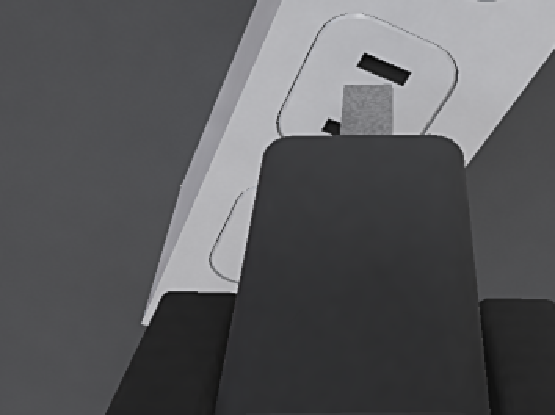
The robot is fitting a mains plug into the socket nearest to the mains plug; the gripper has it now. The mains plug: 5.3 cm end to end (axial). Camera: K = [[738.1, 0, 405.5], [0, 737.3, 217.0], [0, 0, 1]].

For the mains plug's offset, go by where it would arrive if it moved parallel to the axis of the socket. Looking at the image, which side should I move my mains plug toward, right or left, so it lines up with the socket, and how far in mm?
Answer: Left, 0.8 mm
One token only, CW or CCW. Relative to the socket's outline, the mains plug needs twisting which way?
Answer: CW
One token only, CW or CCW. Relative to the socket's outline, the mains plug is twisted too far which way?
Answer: CCW
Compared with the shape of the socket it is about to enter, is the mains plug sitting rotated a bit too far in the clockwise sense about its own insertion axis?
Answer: No
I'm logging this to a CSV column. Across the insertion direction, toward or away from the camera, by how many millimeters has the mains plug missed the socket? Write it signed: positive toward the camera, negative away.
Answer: 1.9
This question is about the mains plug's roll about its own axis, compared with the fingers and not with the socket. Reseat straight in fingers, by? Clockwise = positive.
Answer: +4°
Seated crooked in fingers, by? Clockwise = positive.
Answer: -4°
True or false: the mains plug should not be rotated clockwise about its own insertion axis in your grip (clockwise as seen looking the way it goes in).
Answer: False
